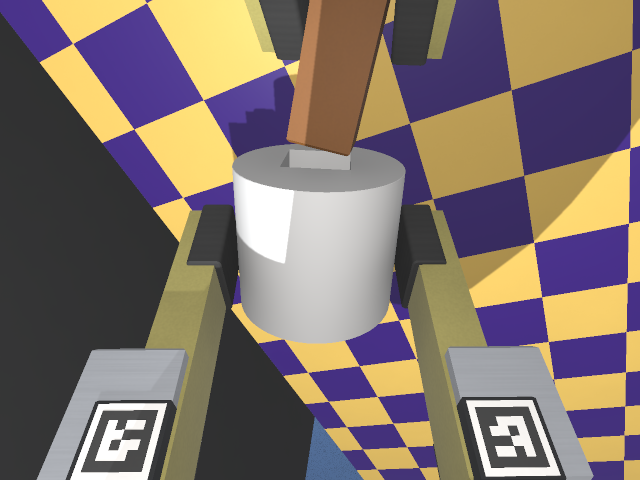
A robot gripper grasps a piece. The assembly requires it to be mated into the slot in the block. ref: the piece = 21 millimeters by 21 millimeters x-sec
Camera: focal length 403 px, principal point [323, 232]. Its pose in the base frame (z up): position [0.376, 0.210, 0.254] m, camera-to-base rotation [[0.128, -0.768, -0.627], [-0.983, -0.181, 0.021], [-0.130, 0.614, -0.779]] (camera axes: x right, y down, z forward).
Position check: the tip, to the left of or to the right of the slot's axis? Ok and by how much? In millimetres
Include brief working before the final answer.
Tip at [322, 143], slot at [317, 159]
Gap along the axis ≈ 6.6 mm
Pushed straight in, it lands at [322, 161]
Its miss has a component of 4.4 px right
Scale that way ≈ 2.82 px/mm
Offset = 4.4 / 2.82 = 1.6 mm
So: 1.6 mm right

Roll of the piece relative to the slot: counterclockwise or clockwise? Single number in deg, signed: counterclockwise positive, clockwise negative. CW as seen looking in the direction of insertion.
-6

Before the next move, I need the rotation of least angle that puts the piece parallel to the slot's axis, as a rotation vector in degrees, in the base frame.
[2, 0, 10]

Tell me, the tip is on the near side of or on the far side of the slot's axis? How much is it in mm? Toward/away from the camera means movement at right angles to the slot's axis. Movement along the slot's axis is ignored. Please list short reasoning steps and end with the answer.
Tip at [322, 143], slot at [317, 159]
Gap along the axis ≈ 6.6 mm
Pushed straight in, it lands at [322, 161]
Its miss has a component of 2.6 px to the near side
Scale that way ≈ 0.76 px/mm
Offset = 2.6 / 0.76 = 3.4 mm
So: 3.4 mm to the near side

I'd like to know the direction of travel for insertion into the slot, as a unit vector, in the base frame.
[-0.97, -0.12, 0.22]

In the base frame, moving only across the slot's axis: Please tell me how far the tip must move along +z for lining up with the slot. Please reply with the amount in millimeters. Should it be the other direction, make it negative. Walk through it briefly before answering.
Move right ≈ -1.6 mm, along [0.10, -0.99, -0.12]
Move to the far side ≈ 3.4 mm, along [-0.24, 0.10, -0.97]
z: -1.6 × -0.12 + 3.4 × -0.97 = -3.1 mm
So: -3.1

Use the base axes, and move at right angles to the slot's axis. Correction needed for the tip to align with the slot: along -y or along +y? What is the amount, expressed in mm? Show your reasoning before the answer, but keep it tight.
Move right ≈ -1.6 mm, along [0.10, -0.99, -0.12]
Move to the far side ≈ 3.4 mm, along [-0.24, 0.10, -0.97]
y: -1.6 × -0.99 + 3.4 × 0.1 = 1.9 mm
So: 1.9 mm +y

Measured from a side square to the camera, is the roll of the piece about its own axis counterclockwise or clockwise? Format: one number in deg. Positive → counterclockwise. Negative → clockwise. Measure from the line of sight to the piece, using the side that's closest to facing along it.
-7

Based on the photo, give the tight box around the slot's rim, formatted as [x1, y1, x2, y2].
[279, 149, 350, 170]

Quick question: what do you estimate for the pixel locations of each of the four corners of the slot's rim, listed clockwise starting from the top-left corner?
[289, 149], [350, 152], [350, 170], [279, 166]

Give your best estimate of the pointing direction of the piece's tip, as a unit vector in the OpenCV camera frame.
[-0.20, 0.88, 0.43]

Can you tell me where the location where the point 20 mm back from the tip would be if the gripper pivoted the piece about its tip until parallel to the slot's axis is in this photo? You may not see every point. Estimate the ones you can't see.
[324, 81]

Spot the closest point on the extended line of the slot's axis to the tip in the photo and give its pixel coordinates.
[318, 140]

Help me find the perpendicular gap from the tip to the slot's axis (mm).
3.7
